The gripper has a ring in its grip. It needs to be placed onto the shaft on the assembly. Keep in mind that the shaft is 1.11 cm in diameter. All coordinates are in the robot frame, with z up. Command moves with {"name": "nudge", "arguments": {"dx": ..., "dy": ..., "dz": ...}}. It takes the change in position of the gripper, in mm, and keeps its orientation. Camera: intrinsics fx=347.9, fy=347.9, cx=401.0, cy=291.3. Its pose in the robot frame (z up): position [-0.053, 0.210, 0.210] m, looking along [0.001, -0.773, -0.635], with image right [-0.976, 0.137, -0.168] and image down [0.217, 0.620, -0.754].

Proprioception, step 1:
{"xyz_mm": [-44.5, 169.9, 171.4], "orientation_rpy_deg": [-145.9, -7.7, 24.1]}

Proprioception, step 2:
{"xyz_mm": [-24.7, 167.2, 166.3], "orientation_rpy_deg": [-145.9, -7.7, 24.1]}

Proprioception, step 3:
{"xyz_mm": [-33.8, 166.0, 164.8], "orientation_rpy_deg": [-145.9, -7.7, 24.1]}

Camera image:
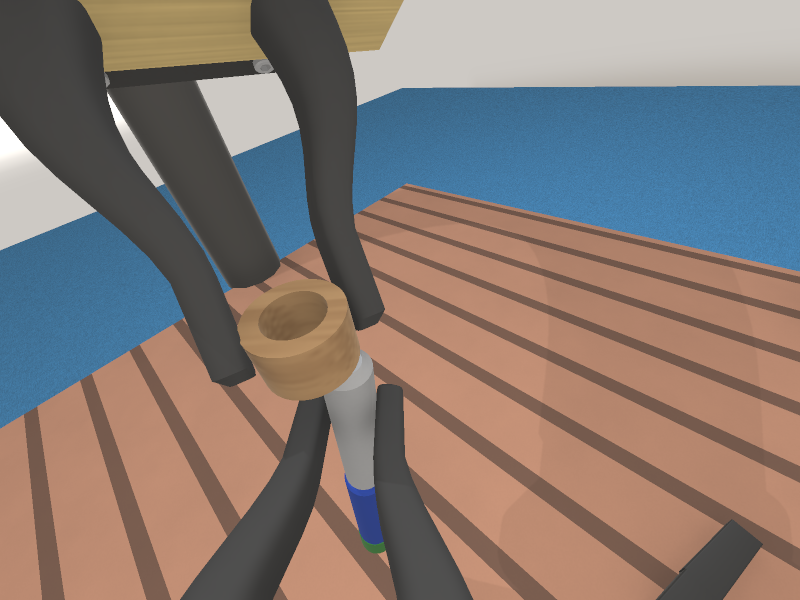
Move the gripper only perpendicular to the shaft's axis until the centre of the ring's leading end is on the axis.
{"name": "nudge", "arguments": {"dx": -5.5, "dy": -0.9, "dz": -0.8}}

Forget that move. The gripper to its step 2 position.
{"name": "nudge", "arguments": {"dx": 9.1, "dy": 1.2, "dz": 1.5}}
